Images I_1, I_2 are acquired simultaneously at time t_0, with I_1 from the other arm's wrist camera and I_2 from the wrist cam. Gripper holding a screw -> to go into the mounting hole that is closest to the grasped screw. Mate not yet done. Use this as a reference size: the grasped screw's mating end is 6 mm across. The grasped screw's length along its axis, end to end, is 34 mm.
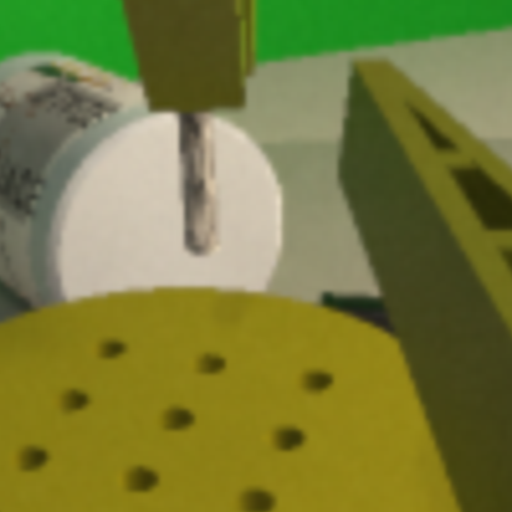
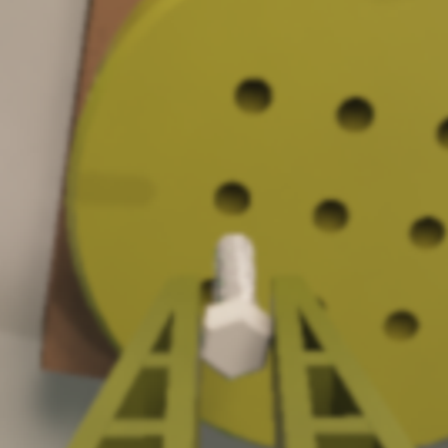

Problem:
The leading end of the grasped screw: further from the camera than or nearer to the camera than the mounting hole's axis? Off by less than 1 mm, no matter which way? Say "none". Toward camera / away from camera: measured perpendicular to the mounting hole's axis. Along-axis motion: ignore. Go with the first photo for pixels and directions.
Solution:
none

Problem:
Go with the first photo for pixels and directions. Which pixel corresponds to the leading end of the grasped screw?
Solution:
[202, 247]

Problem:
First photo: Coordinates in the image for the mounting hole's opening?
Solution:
[207, 364]

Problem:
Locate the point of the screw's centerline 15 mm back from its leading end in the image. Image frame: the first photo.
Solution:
[198, 170]

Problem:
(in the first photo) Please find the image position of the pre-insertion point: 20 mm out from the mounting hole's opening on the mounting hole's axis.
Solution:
[201, 267]

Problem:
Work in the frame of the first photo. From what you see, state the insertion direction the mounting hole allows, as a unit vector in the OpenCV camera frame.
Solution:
[0.10, 0.92, 0.37]

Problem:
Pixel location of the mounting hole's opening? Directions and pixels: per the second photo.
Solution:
[232, 199]

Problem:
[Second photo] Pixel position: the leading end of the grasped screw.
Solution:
[234, 250]

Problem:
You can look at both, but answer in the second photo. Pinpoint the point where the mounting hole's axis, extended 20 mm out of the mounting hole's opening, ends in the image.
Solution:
[233, 242]

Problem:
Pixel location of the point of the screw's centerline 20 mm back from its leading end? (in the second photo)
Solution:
[235, 304]

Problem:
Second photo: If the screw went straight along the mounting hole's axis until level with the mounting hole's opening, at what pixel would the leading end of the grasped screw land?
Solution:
[233, 197]

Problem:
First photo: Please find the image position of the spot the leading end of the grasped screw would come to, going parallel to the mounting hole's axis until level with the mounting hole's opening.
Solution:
[209, 364]

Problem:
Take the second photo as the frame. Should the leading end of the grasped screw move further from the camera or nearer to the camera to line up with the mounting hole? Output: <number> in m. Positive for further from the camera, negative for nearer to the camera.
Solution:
0.000
